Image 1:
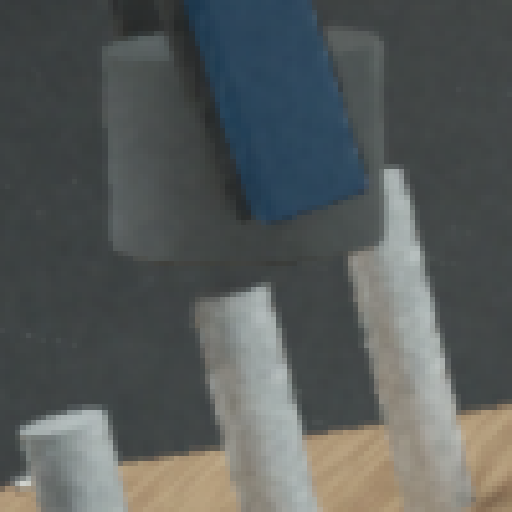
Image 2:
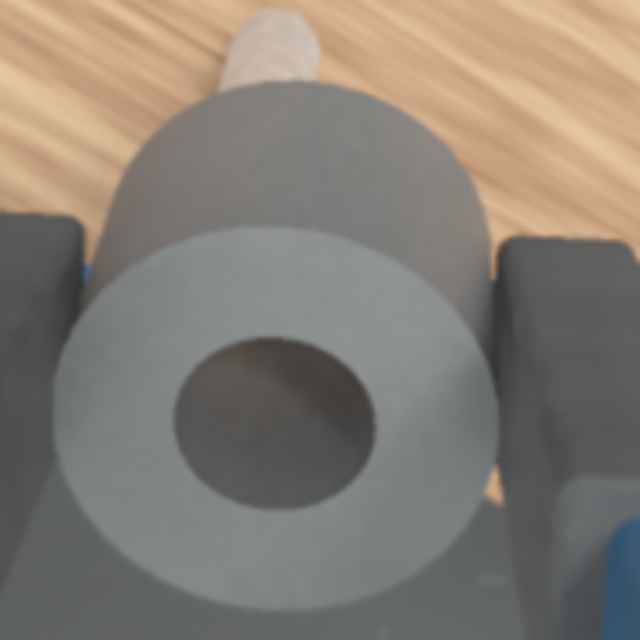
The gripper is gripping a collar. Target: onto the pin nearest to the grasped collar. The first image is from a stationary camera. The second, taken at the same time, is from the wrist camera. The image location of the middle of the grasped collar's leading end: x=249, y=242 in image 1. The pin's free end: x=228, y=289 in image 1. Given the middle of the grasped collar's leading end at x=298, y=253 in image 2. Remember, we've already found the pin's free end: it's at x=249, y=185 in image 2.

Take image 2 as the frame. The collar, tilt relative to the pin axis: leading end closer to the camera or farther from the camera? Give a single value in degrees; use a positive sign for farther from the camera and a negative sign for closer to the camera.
-10
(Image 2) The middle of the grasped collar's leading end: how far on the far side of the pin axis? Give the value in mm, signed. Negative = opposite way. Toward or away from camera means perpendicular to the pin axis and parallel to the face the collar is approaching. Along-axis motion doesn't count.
3.2
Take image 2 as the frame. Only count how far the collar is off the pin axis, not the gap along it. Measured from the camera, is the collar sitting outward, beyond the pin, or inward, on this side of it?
Outward
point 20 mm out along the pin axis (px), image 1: x=182, y=89
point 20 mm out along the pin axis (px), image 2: x=228, y=294
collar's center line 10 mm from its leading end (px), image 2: x=287, y=335
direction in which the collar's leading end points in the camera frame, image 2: [0.04, -0.31, 0.95]
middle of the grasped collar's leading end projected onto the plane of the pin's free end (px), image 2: x=300, y=236
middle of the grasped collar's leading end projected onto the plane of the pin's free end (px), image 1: x=256, y=275
